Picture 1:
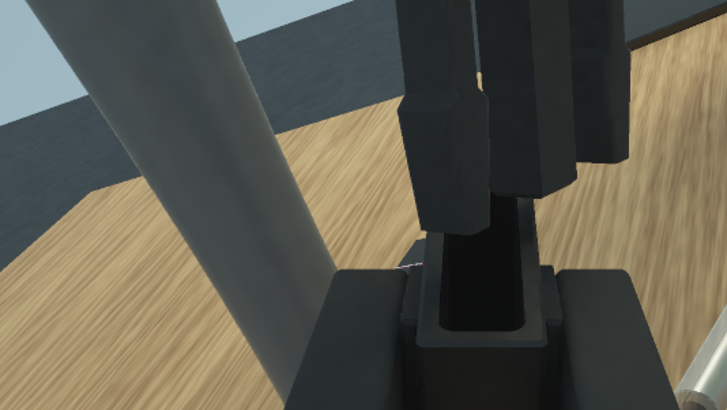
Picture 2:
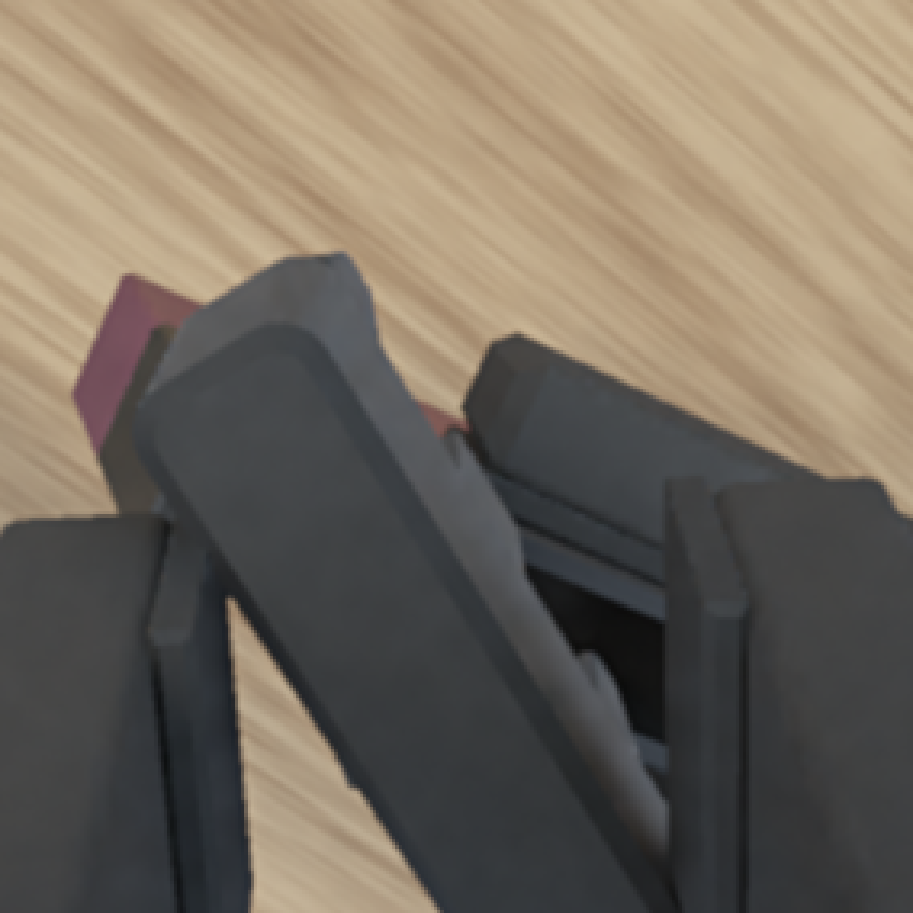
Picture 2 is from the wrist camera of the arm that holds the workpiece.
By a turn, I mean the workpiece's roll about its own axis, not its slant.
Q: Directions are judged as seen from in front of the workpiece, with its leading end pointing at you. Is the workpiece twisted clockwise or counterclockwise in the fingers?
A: clockwise
